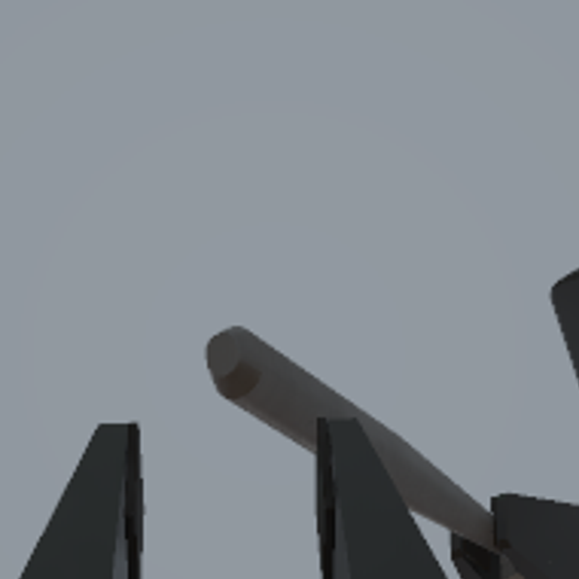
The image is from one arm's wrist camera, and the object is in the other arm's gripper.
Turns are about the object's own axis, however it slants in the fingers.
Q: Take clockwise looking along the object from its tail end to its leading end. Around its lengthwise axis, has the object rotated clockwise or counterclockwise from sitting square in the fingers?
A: Clockwise

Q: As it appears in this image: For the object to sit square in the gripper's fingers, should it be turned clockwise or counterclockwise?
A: Clockwise

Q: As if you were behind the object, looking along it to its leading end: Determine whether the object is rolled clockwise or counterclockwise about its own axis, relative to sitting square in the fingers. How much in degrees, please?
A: 20.0 degrees clockwise
